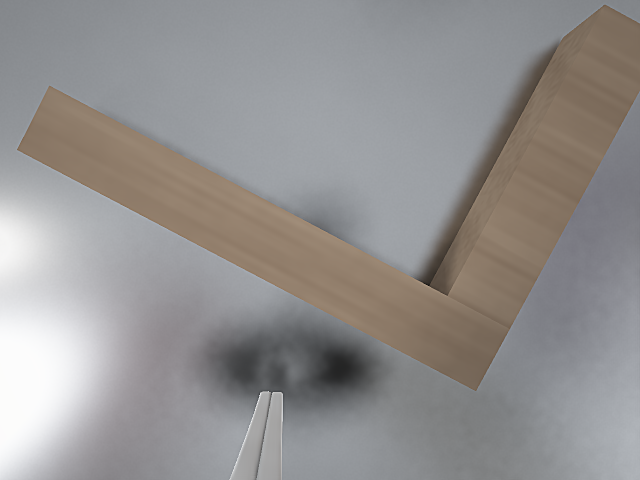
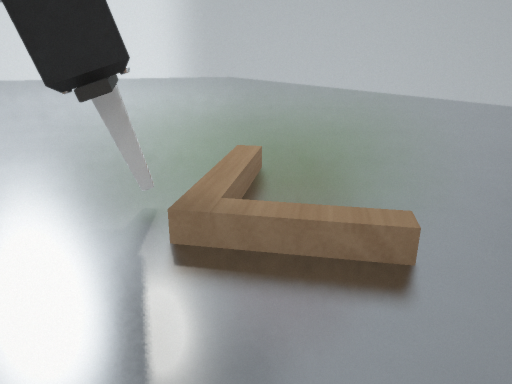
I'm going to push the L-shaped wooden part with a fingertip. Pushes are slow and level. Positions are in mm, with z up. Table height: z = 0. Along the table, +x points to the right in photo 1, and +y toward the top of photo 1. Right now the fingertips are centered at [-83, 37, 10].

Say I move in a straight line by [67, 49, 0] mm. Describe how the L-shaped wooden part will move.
It slides, and turns counterclockwise by about 25° (seen from above).

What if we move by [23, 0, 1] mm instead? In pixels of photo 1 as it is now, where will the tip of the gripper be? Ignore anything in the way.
[348, 402]

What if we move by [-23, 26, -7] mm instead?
[203, 309]
